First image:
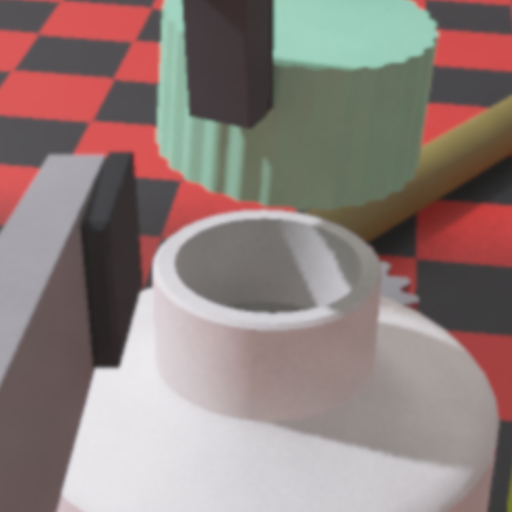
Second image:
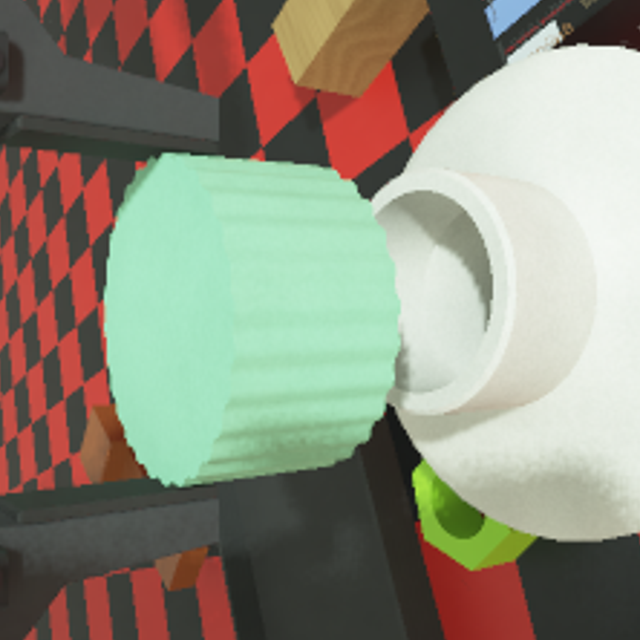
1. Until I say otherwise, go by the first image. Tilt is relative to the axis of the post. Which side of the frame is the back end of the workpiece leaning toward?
Right
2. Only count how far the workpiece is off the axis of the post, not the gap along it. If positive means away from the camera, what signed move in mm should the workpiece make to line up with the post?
-3.4 mm
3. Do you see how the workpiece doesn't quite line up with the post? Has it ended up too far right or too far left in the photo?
It's ended up too far right.
